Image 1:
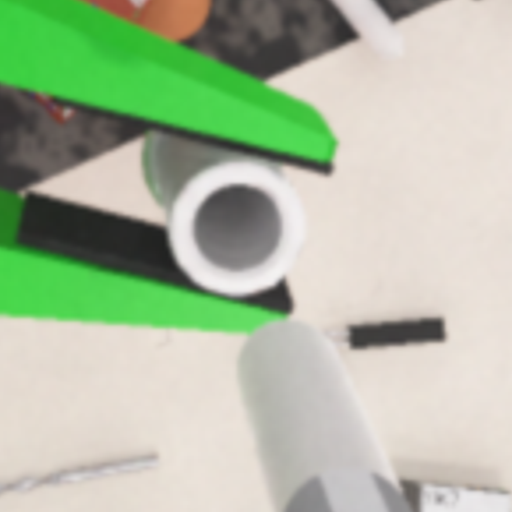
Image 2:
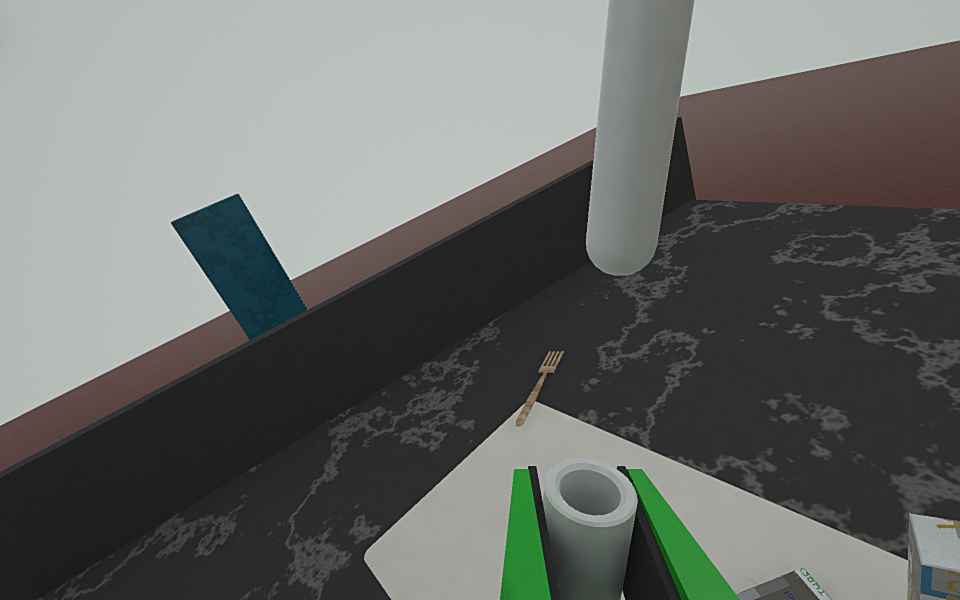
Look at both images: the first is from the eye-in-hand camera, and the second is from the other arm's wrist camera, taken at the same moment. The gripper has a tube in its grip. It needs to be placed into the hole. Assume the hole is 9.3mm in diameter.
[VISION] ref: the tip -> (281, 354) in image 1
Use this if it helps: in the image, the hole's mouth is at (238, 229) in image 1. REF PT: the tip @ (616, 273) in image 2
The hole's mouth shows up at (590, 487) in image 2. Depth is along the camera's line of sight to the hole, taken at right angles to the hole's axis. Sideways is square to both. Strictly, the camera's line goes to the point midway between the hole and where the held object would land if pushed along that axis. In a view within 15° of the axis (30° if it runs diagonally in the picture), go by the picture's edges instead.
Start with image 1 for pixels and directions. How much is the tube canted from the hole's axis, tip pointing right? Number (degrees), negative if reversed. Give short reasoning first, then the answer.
Tip at (281, 354)
20 mm back along its center line: (321, 461)
If it were straight, that would be at (321, 461)
The difference has a component of 0.0 px right
At about 14.65 px/mm, that's 0.0 / 14.65 = 0.0 mm
Its rear end leans asin(0.0 / 20) = 0° that way
Answer: 0

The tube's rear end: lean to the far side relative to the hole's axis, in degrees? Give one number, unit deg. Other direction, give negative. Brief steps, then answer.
Tip at (281, 354)
20 mm back along its center line: (321, 461)
If it were straight, that would be at (321, 461)
The difference has a component of 0.6 px to the far side
At about 13.9 px/mm, that's 0.6 / 13.9 = 0.0 mm
Its rear end leans asin(0.0 / 20) = 0° that way
Answer: 0

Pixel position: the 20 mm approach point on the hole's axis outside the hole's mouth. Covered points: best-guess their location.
(262, 294)

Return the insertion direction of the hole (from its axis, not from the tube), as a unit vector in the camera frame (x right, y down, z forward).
[-0.01, -0.13, 0.99]

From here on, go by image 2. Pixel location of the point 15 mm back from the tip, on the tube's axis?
(632, 148)

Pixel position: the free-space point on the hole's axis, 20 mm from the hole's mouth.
(603, 374)

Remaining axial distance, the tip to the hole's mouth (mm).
34.7 mm

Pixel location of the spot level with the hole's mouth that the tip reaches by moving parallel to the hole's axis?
(590, 488)

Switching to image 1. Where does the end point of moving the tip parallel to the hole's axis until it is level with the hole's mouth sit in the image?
(236, 229)
